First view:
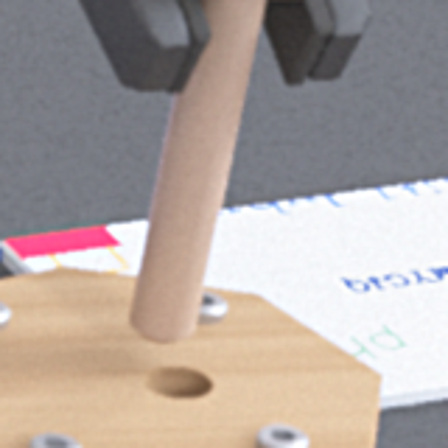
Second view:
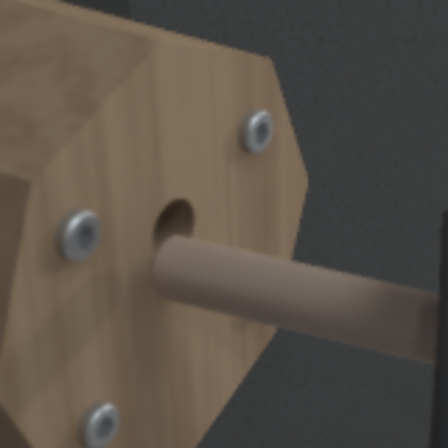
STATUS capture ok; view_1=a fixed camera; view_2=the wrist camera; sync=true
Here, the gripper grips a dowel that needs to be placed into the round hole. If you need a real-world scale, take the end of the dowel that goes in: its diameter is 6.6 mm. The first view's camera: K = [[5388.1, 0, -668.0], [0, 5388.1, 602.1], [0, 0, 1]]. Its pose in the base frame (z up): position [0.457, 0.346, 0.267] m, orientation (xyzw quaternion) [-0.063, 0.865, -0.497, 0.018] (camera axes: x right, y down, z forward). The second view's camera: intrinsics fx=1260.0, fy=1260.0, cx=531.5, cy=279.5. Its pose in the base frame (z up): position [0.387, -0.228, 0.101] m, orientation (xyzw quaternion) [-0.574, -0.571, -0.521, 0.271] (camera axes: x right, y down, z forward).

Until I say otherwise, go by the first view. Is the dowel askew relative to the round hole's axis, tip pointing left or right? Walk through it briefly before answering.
Tip at (159, 332)
30 mm back along its center line: (216, 62)
If it were straight, that would be at (194, 50)
The difference has a component of 23.0 px right
At about 10.72 px/mm, that's 23.0 / 10.72 = 2.1 mm
Its tail end leans asin(2.1 / 30) = 4° that way, so its tip points left
=> left

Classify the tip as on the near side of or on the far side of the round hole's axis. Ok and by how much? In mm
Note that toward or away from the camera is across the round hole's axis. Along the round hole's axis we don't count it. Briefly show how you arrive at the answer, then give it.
The first view: tip at (159, 332), round hole at (178, 382)
The second view: tip at (161, 265), round hole at (173, 230)
Let g be the gap along the axis, d the offset away from the first view's camera, and s the offset to the right in the first view
s ≈ -2.3 mm
In the first view it looks 4.6 mm out along the axis: 0.89 g + 0.46 d = 4.6
In the second view it looks 0.0 mm out along the axis: 0.83 g - 0.53 d - 0.16 s = 0.0
Solving: g = 2.7 mm, d = 4.9 mm
=> 4.9 mm to the far side

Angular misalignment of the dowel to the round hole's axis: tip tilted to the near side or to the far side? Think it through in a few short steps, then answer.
If it were straight, the dowel would be seen about 63° from end-on
It's seen about 60° from end-on
Its tail end leans 63 - 60 = 3° to the near side, so its tip points to the far side
=> far side

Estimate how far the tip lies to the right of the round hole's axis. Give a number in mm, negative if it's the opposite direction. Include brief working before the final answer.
Tip at (159, 332), round hole at (178, 382)
Gap along the axis ≈ 2.7 mm
Pushed straight in, it lands at (156, 357)
Its miss has a component of 24.4 px left
Scale that way ≈ 10.41 px/mm
Offset = 24.4 / 10.41 = 2.3 mm
=> -2.3
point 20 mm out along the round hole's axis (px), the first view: (201, 196)
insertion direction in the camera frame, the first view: [-0.03, 0.86, 0.50]
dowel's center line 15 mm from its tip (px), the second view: (295, 296)
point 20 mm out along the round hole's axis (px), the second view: (339, 285)
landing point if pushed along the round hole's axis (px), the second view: (140, 257)

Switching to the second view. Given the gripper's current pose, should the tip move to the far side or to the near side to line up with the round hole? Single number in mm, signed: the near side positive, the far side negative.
-3.9

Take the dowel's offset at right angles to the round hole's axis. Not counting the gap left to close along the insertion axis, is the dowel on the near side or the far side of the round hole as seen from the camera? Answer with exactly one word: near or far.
near
